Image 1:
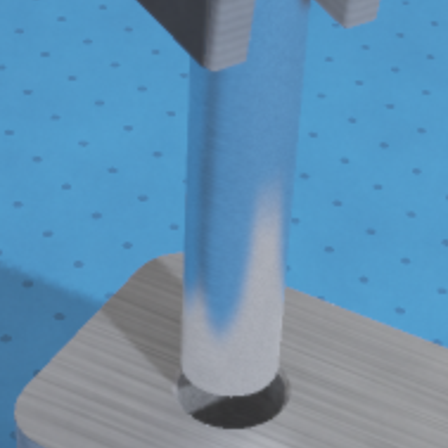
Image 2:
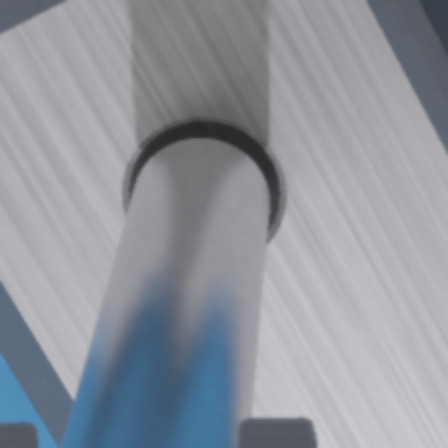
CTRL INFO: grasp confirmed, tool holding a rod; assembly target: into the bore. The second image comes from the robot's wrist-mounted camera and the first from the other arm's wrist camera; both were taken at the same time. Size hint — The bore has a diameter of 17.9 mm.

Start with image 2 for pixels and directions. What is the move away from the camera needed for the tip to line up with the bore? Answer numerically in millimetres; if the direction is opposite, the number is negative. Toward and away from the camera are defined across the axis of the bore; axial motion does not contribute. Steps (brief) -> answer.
Image 2: tip at x=201, y=202, bore at x=204, y=195
Image 1: tip at x=229, y=362, bore at x=231, y=386
Let g be the gap along the axis, d the offset away from image 2's camera, and s the offset to the right in image 2
s ≈ -0.2 mm
In image 2 it looks 0.9 mm out along the axis: 0.37 g + 0.93 d = 0.9
In image 1 it looks 3.9 mm out along the axis: 0.72 g - 0.62 d + 0.31 s = 3.9
Solving: g = 4.7 mm, d = -0.9 mm
Answer: 0.9
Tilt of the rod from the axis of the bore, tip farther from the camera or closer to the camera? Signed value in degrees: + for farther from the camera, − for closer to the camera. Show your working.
If it were straight, the rod would be seen about 22° from end-on
It's seen about 22° from end-on
Its tail end leans 22 - 22 = 0°
Answer: 0
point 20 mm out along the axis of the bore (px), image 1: x=237, y=293
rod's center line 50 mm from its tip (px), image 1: x=245, y=100
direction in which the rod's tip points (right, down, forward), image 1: [-0.13, 0.71, 0.69]
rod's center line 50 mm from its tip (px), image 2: x=162, y=416
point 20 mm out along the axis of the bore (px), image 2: x=191, y=264
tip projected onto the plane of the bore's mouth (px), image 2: x=204, y=187
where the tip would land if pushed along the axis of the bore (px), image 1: x=228, y=383
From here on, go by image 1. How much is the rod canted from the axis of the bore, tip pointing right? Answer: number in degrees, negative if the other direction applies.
0
